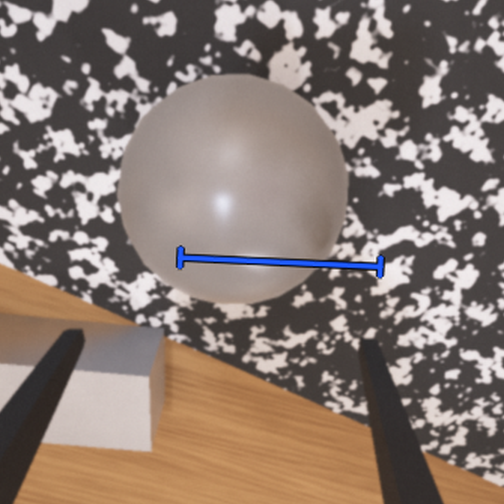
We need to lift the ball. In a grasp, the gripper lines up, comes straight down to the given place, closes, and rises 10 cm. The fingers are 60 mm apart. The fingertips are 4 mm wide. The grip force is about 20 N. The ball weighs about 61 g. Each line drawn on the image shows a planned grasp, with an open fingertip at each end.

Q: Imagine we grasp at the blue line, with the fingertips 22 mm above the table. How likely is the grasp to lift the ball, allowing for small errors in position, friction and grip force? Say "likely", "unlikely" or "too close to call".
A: unlikely
